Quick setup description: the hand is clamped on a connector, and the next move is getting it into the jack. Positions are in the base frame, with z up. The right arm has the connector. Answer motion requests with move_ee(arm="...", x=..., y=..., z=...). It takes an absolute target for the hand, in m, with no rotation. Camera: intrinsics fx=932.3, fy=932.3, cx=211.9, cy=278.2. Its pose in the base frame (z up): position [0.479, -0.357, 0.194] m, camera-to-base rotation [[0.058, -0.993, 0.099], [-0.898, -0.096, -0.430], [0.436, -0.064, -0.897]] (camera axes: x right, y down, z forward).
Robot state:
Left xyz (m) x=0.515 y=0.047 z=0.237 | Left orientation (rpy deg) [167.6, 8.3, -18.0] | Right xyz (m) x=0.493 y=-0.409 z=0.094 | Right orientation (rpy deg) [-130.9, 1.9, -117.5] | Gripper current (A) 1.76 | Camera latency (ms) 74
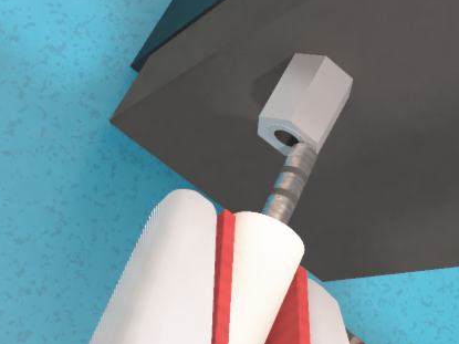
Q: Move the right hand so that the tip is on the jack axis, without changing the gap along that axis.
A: move_ee(arm="right", x=0.494, y=-0.407, z=0.092)

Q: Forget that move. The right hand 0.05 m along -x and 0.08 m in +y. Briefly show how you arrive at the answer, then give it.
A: Now at x=0.493 y=-0.409 z=0.094
Move by x=-0.050 y=0.080 z=0.000
x: 0.493 - 0.050 = 0.443
y: -0.409 + 0.080 = -0.329
z: 0.094 + 0.000 = 0.094
Final answer: move_ee(arm="right", x=0.443, y=-0.329, z=0.094)
